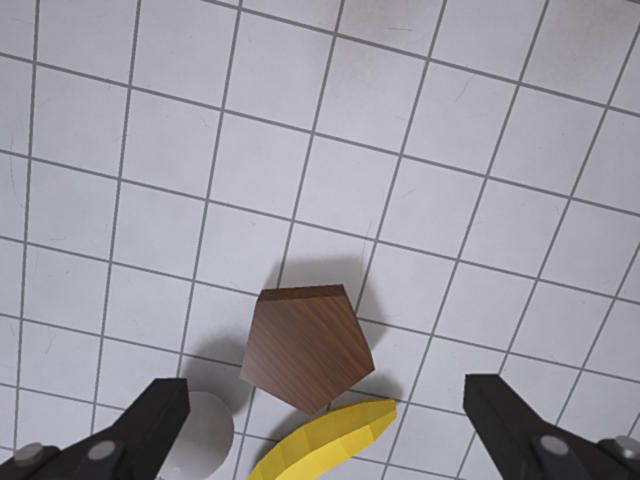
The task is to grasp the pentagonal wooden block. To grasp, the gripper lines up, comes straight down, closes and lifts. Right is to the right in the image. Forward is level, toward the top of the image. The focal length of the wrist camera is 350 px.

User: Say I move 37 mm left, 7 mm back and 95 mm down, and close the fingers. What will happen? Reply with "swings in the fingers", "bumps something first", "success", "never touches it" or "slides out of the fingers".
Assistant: bumps something first
